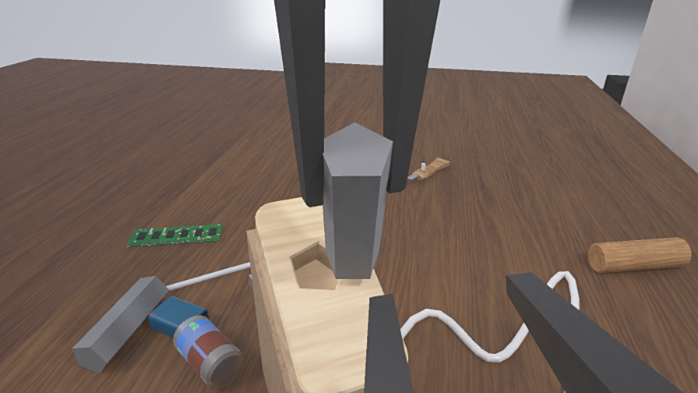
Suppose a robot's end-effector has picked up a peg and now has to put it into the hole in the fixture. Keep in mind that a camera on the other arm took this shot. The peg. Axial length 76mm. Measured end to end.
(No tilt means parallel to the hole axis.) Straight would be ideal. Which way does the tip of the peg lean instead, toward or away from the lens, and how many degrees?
Away from the lens, 4°
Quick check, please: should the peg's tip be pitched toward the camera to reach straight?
Yes
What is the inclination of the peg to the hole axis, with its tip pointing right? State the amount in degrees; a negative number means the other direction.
8
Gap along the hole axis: 7.2 mm
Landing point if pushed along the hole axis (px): (350, 265)
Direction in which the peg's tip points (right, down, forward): [-0.01, 0.59, 0.81]
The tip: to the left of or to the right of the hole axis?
Right
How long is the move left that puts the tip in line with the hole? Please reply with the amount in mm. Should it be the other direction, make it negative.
14.9
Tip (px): (352, 257)
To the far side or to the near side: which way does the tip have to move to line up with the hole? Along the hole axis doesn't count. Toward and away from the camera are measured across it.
Near side
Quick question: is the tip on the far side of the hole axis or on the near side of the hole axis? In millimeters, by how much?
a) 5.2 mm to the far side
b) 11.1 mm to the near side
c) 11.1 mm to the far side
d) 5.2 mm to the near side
a
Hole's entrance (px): (318, 267)
